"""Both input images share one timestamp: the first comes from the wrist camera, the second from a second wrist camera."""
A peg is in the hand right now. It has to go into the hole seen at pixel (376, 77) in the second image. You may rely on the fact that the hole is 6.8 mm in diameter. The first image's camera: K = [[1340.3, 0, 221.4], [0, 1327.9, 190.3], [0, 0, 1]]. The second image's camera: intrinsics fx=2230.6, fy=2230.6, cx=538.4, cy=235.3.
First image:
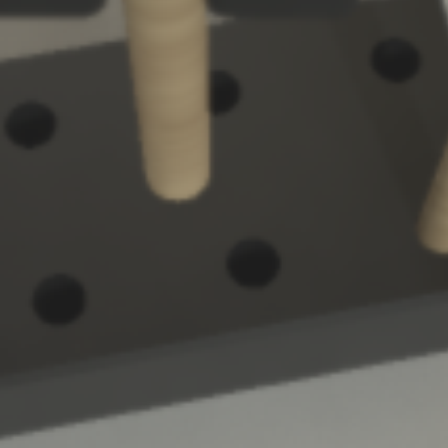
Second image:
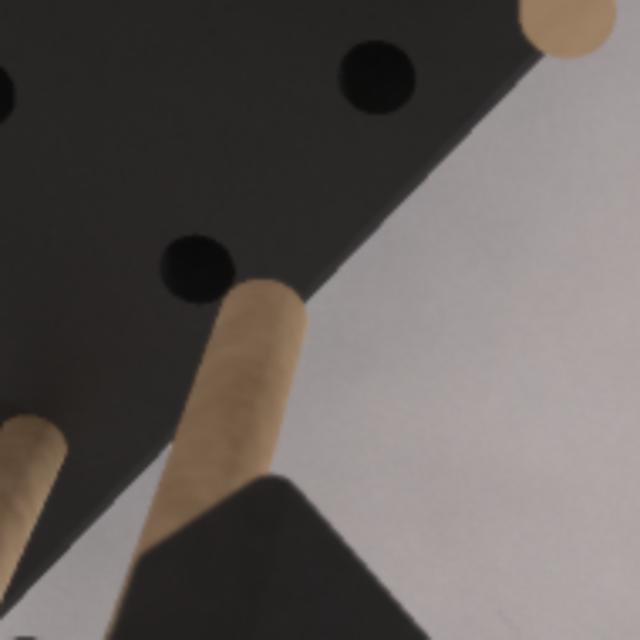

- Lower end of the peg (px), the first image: (177, 170)
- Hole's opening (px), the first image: (253, 263)
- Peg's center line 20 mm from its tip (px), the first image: (170, 81)
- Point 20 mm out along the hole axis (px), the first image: (257, 204)
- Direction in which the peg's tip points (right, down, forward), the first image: [0.00, 0.38, 0.93]
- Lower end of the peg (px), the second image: (263, 319)
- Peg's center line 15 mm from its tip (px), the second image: (234, 415)
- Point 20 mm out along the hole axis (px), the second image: (355, 161)
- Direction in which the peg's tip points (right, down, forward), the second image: [0.02, -0.39, 0.92]
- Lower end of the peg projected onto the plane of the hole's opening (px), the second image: (316, 150)
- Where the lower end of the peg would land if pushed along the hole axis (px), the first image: (186, 279)
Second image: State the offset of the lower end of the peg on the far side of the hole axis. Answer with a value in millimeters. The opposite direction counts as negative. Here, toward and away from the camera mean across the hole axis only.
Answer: 8.0
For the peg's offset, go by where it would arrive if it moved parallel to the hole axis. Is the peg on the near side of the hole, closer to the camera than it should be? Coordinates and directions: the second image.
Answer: No
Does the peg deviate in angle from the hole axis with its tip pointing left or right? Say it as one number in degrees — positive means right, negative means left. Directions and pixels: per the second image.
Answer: 0
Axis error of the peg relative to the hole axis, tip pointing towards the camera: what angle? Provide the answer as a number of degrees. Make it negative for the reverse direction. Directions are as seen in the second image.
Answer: 0
